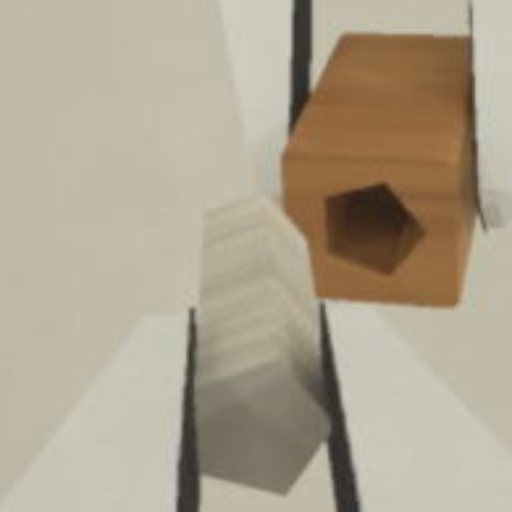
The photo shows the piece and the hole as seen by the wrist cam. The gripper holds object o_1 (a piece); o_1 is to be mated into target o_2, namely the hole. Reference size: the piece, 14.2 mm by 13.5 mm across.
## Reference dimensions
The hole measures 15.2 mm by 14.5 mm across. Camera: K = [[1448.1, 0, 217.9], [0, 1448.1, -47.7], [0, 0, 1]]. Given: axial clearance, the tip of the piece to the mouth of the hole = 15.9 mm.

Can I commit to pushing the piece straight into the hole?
No. Tilt the piece's back end 10 degrees to the left and 15 degrees further from the camera, pivoting on its tip. Shift the piece 0.0146 m to the right and 0.0006 m further from the camera. Then push it straight in.
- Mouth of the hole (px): [369, 230]
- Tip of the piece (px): [250, 242]
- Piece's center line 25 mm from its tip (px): [253, 314]
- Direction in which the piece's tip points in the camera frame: [0.01, -0.14, 0.99]
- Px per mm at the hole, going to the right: 7.1
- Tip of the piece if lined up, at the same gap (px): [350, 289]
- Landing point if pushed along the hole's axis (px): [276, 187]
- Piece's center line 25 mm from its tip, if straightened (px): [200, 348]
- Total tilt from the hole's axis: 18 degrees
